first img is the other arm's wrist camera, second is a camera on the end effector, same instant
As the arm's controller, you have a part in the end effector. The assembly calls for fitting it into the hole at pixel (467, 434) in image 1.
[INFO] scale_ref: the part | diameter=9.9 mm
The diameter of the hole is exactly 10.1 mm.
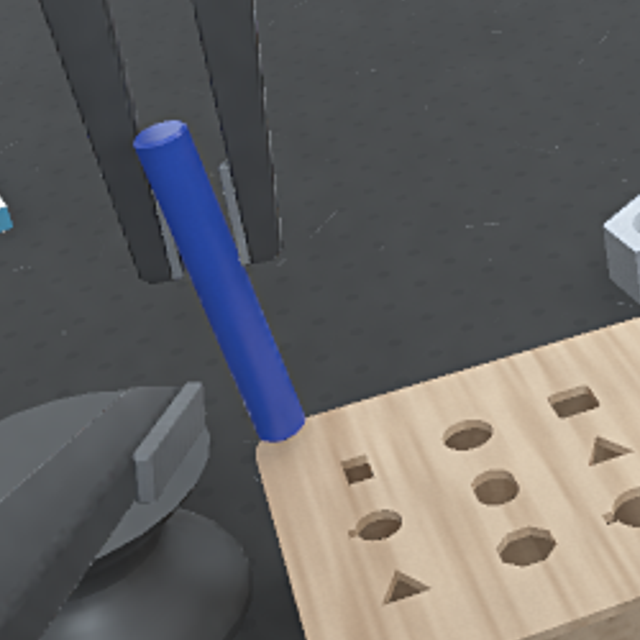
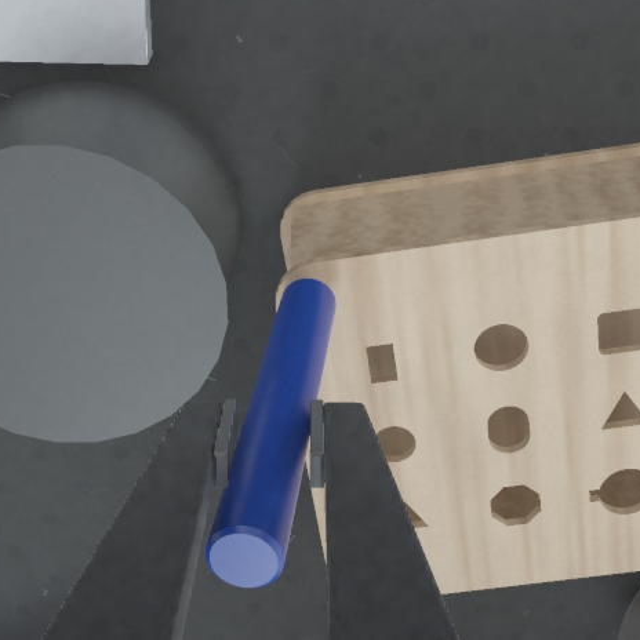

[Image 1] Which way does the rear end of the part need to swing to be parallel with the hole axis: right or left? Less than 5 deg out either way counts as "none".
right
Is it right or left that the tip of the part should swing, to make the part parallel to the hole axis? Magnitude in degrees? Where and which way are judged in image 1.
left, 6.6 deg
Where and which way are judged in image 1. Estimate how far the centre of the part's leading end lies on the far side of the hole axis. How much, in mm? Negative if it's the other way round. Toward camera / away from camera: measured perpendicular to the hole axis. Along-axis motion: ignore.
+13
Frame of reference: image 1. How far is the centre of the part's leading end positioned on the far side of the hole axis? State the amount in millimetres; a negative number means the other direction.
+13
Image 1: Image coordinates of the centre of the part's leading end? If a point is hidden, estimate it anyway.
x=282, y=428
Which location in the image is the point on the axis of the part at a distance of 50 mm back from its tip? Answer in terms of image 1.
x=193, y=215
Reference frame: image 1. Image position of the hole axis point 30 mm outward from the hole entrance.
x=442, y=304
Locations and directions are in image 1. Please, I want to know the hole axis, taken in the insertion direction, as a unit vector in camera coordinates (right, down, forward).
[0.12, 0.89, 0.45]
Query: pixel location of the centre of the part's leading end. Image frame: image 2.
x=309, y=301
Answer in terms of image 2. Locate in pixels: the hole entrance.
x=501, y=347
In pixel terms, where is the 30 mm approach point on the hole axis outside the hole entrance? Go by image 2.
x=530, y=444
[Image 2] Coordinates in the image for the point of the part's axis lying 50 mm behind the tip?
x=265, y=473
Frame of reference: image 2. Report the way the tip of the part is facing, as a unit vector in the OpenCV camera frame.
[0.12, -0.44, 0.89]
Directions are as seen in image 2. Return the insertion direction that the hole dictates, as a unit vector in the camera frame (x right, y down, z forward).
[0.00, -0.45, 0.89]
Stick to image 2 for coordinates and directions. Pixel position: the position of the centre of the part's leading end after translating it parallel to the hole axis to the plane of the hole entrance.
x=309, y=293
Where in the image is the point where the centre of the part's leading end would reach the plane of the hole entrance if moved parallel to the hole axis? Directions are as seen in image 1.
x=285, y=440
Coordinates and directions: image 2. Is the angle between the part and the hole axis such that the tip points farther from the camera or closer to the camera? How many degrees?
farther, 1.3 deg
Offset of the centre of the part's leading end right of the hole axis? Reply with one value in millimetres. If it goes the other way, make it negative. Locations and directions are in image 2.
-33
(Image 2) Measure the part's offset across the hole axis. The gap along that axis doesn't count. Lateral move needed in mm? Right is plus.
33 mm
